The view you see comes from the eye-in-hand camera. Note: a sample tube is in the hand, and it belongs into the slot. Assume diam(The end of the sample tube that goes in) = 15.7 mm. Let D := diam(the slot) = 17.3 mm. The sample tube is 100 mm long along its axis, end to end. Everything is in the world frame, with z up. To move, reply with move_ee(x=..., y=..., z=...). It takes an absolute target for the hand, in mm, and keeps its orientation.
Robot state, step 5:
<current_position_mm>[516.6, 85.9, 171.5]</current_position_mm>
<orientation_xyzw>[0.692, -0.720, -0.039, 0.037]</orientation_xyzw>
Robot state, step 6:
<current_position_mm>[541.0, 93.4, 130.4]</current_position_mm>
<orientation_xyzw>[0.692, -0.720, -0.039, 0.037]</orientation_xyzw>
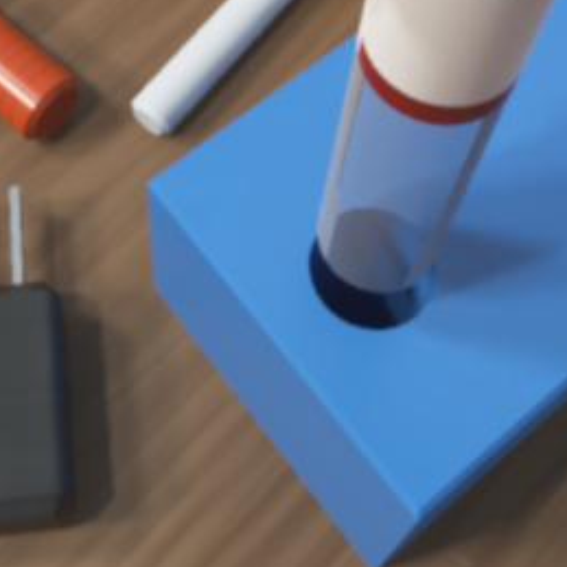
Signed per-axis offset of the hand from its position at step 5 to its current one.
[24.4, 7.5, -41.1]

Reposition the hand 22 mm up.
move_ee(x=541.0, y=93.4, z=152.4)
